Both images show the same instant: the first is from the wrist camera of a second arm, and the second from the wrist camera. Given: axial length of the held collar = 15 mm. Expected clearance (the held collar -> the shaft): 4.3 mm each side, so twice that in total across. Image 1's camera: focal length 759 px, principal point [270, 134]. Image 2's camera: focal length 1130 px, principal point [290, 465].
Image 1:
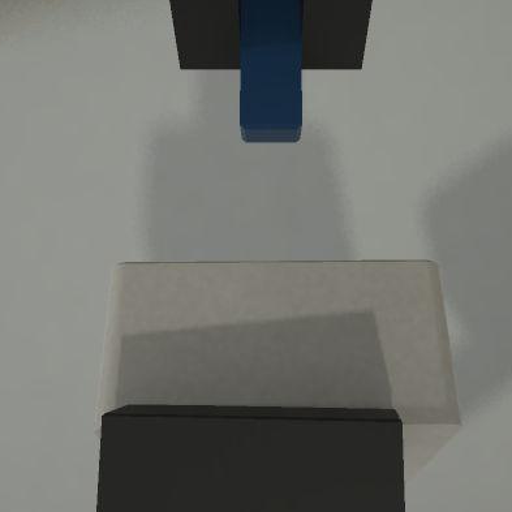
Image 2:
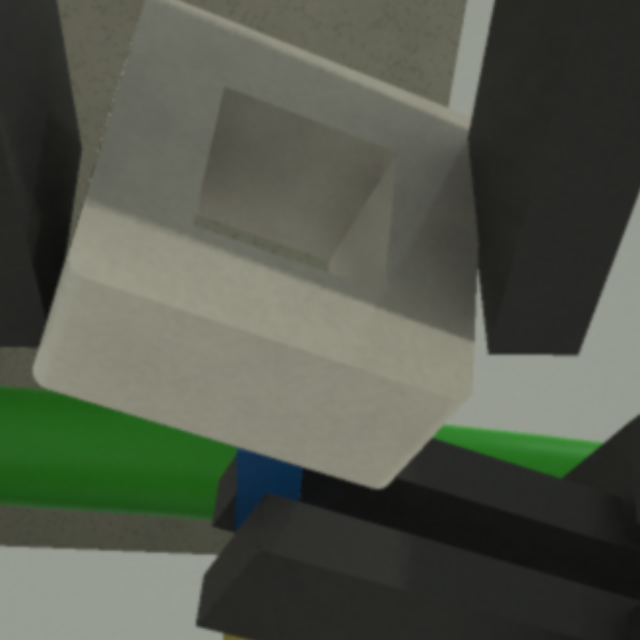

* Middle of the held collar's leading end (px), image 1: [273, 317]
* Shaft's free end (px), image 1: [270, 136]
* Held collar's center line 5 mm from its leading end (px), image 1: [274, 362]
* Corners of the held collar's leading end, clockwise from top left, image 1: [109, 260], [441, 258], [393, 358], [149, 360]
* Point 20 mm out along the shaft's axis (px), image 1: [270, 317]
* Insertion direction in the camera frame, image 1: [0.00, -0.96, 0.26]
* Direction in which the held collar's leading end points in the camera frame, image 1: [-0.01, -0.84, 0.55]
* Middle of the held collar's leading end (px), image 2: [241, 297]
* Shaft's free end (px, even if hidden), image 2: [273, 424]
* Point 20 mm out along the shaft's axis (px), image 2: [281, 298]
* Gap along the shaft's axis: 19.9 mm
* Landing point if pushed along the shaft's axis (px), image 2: [239, 423]
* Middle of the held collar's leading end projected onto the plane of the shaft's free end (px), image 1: [273, 144]
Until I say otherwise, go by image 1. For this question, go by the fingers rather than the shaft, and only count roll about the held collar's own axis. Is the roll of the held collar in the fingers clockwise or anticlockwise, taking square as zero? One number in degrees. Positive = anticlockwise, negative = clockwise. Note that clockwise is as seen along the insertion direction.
-7
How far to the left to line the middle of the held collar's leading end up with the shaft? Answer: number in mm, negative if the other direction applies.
0.3
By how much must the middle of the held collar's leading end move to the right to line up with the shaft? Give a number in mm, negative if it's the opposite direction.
-0.3
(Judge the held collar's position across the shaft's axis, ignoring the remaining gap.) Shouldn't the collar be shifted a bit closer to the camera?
Yes
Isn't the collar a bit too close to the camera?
No
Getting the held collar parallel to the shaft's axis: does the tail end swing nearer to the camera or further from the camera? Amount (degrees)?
18 degrees further
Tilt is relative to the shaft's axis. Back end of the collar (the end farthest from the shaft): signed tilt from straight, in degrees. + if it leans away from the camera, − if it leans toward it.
-18°
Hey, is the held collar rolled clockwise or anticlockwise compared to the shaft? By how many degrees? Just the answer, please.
1 degree clockwise
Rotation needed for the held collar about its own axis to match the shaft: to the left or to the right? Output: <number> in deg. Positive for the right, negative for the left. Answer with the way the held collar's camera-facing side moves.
-1
